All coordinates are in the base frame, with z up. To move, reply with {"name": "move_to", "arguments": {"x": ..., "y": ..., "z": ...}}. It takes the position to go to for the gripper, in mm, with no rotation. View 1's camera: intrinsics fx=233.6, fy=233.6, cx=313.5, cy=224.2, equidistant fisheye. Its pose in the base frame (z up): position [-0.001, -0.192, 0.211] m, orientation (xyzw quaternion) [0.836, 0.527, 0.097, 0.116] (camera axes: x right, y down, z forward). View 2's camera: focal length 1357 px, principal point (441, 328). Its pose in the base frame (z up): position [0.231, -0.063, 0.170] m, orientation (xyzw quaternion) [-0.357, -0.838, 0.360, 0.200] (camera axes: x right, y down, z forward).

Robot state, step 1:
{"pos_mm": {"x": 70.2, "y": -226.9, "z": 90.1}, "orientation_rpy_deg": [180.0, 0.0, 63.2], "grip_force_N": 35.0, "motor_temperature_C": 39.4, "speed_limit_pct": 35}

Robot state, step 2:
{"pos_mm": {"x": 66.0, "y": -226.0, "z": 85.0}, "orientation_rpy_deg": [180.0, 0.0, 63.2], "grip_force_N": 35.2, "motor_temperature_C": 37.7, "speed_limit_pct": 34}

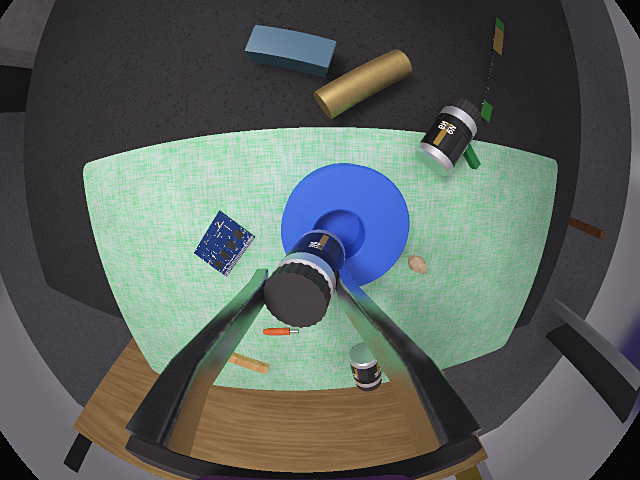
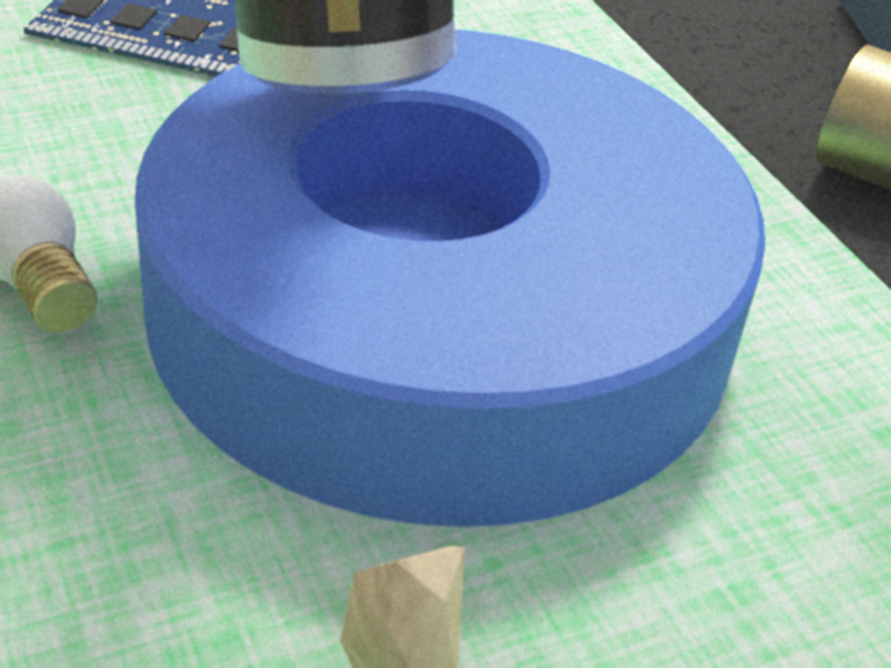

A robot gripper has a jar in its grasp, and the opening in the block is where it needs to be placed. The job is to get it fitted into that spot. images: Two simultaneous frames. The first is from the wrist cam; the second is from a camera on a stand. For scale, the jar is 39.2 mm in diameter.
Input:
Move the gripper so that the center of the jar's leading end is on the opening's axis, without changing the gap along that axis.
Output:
{"name": "move_to", "arguments": {"x": 65.5, "y": -207.9, "z": 85.0}}
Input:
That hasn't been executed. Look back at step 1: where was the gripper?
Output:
{"x": 70.2, "y": -226.9, "z": 90.1}
